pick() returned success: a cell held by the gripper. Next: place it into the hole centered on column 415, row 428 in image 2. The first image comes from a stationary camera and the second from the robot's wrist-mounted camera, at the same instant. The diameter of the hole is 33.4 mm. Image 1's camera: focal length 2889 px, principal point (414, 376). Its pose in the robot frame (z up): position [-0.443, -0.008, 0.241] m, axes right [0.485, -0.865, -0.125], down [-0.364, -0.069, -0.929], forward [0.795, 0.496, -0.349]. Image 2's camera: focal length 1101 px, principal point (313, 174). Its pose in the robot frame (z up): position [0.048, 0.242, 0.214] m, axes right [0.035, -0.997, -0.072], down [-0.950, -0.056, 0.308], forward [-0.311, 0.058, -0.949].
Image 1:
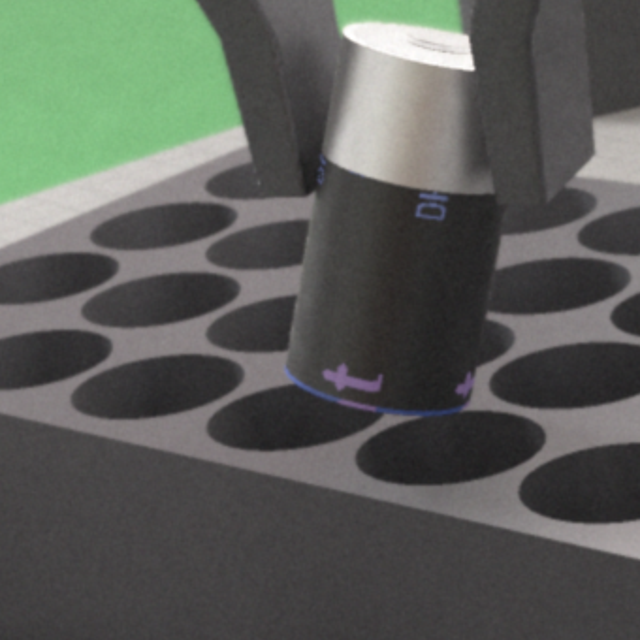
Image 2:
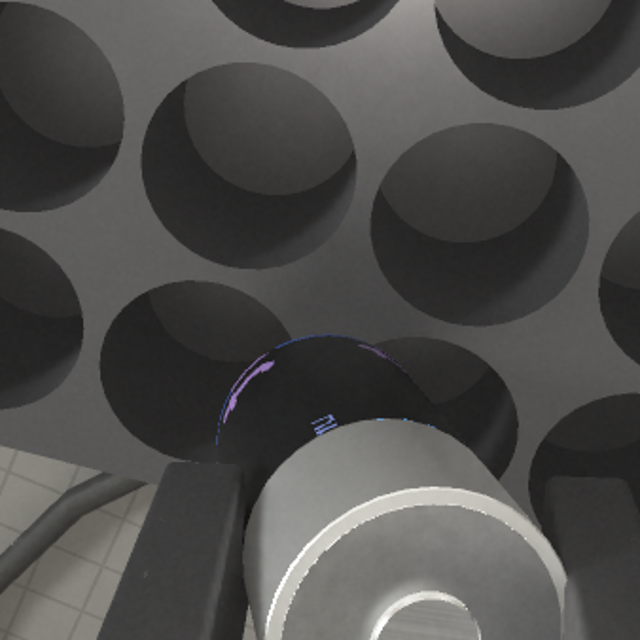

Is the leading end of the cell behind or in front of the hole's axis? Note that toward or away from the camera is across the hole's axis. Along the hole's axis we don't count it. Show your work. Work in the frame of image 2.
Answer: Image 2: tip at (322, 436), hole at (415, 428)
Image 1: tip at (377, 385), hole at (450, 447)
Let g be the gap along the axis, d the offset away from image 2's camera, and s the offset to the right in image 2
s ≈ -14.9 mm
In image 2 it looks 1.0 mm out along the axis: 0.51 g + 0.86 d + 0.07 s = 1.0
In image 1 it looks 12.3 mm out along the axis: 0.93 g - 0.32 d - 0.19 s = 12.3
Solving: g = 9.1 mm, d = -3.0 mm
Final answer: In front
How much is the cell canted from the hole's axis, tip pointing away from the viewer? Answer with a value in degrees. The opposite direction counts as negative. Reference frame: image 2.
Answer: 12
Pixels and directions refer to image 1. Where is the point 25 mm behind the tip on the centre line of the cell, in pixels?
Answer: (402, 249)
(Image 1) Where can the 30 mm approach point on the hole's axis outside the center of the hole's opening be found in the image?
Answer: (428, 283)
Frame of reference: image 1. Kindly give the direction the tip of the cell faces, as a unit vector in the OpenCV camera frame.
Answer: [-0.17, 0.94, 0.28]
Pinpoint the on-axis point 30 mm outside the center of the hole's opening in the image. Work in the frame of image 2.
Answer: (419, 543)
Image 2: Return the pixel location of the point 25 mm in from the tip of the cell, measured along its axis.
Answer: (353, 501)
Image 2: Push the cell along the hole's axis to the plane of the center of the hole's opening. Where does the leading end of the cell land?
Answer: (325, 407)
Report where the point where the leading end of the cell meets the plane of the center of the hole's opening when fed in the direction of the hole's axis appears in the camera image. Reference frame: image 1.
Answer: (384, 433)
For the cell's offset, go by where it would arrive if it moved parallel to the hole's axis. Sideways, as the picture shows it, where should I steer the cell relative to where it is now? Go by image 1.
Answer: Further right
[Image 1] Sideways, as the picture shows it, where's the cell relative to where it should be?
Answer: Too far left
